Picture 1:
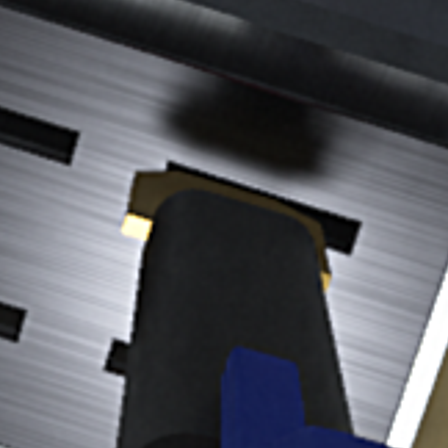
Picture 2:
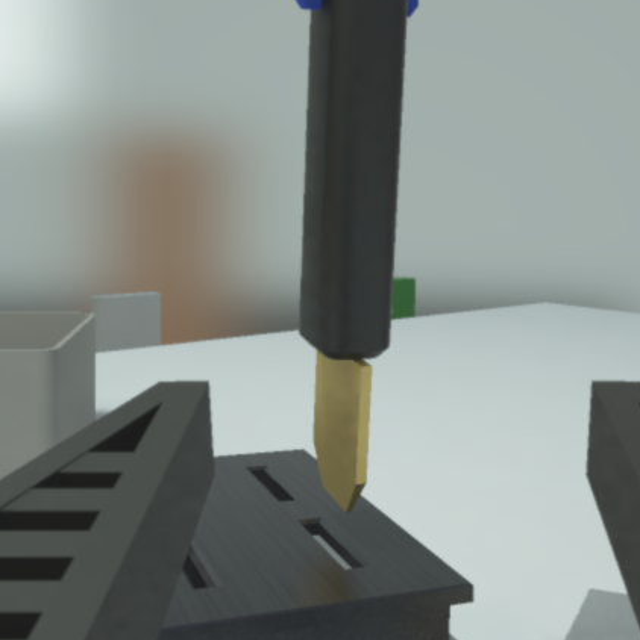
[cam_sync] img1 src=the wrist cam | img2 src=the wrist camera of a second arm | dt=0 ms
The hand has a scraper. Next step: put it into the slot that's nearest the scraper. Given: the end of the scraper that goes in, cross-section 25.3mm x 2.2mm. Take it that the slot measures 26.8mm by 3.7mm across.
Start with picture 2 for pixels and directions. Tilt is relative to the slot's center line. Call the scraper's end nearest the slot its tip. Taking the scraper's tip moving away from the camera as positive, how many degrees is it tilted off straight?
5.0°
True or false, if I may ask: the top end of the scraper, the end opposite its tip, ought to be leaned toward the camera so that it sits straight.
False
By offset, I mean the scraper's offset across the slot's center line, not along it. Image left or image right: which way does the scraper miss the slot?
Image right
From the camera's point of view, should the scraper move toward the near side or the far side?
Toward the near side.
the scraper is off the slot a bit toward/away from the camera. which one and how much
away, 5.9 mm
